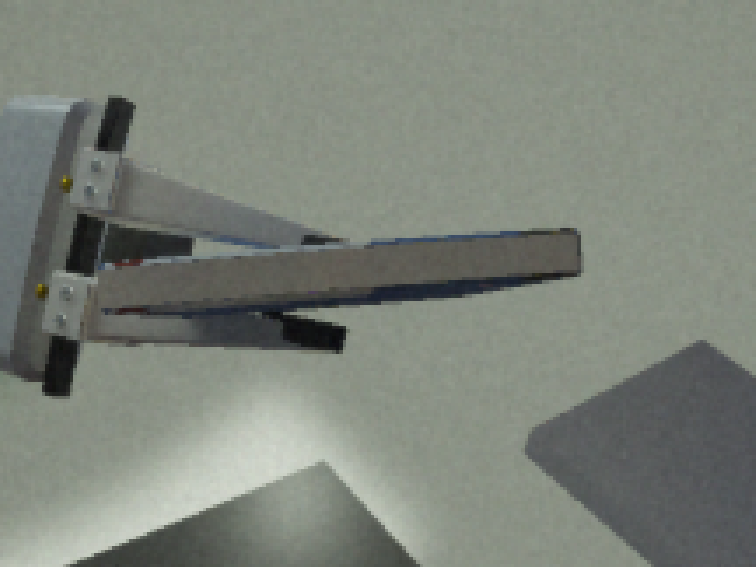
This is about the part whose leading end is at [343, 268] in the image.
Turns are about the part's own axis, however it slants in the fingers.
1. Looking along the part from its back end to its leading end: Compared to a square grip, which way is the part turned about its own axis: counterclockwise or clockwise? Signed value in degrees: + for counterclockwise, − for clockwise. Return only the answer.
-17
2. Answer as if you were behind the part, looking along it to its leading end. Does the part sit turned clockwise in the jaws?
yes
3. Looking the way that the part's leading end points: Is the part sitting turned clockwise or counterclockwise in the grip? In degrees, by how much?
clockwise, 17 degrees
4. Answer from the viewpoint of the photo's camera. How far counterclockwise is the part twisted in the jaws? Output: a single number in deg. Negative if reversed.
17
